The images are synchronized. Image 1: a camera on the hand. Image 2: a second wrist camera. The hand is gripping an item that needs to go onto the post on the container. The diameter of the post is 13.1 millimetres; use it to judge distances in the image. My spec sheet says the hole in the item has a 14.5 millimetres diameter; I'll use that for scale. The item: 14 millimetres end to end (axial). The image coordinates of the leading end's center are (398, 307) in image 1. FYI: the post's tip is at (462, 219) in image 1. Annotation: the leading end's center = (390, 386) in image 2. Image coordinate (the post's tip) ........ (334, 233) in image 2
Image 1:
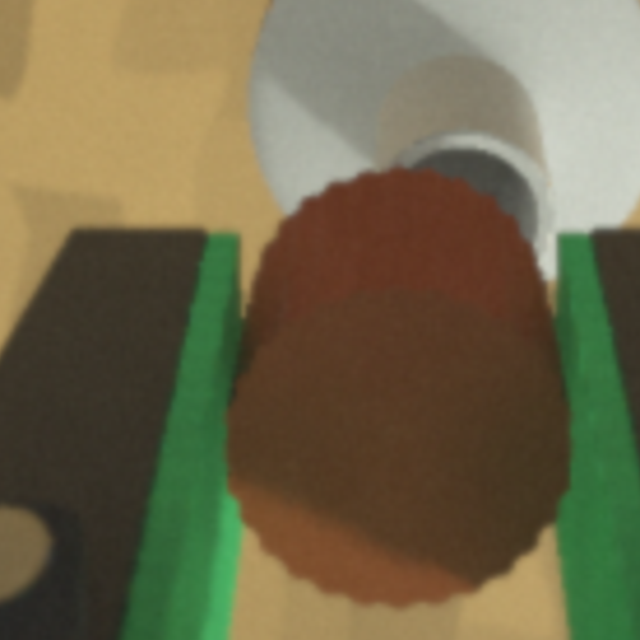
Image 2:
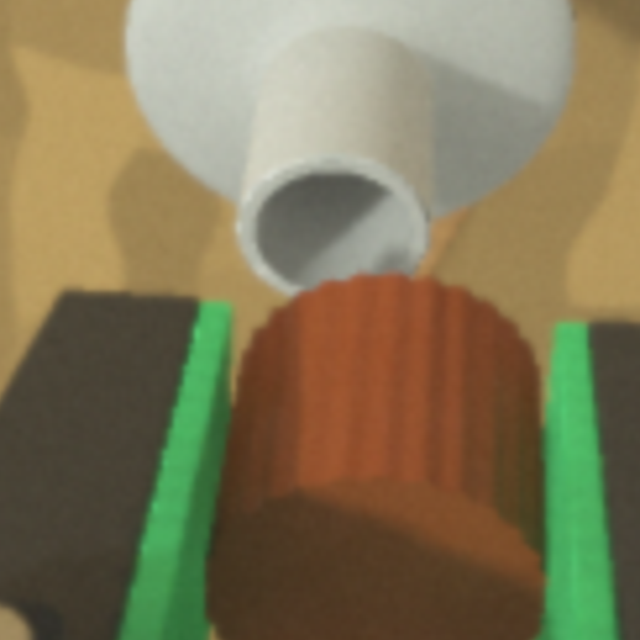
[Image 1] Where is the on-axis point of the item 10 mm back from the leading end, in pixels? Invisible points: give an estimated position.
(398, 407)
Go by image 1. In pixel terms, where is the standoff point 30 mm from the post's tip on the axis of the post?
(479, 522)
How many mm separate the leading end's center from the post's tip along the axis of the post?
12.0 mm
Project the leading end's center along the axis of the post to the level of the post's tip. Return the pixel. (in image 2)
(397, 242)
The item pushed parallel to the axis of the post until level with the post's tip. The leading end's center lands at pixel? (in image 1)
(401, 212)
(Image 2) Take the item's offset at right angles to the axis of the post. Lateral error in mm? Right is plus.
4.3 mm
